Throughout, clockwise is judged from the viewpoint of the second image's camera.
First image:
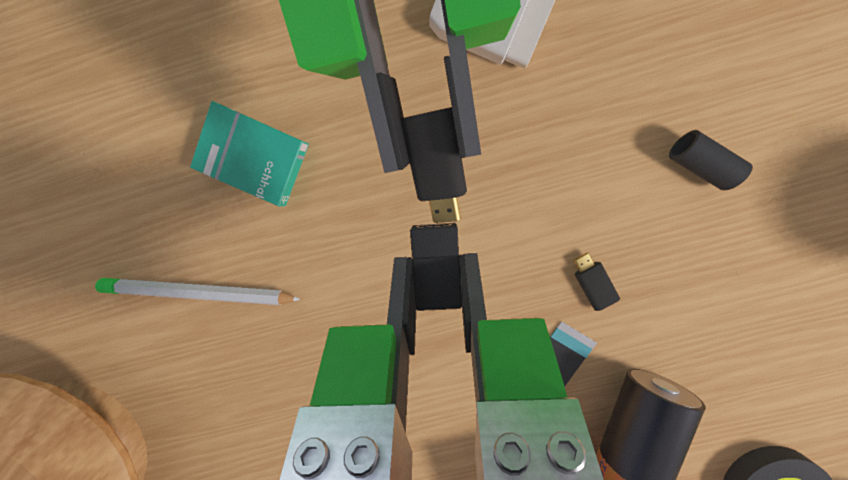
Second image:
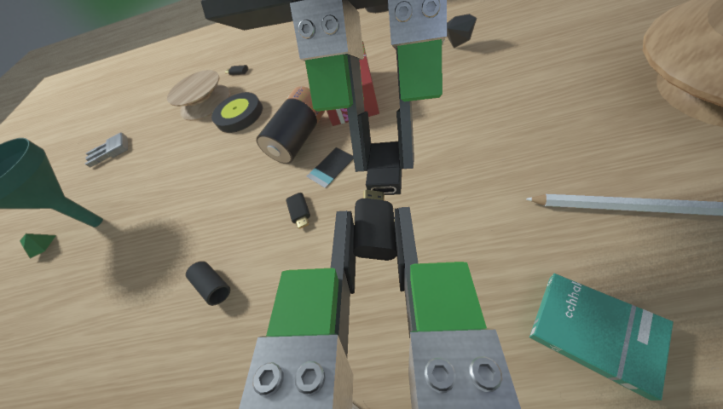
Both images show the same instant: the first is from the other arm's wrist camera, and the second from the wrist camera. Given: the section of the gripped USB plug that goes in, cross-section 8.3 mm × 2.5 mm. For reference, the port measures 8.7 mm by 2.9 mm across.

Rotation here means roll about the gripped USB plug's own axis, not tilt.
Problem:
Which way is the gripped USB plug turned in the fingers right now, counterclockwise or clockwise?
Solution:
clockwise
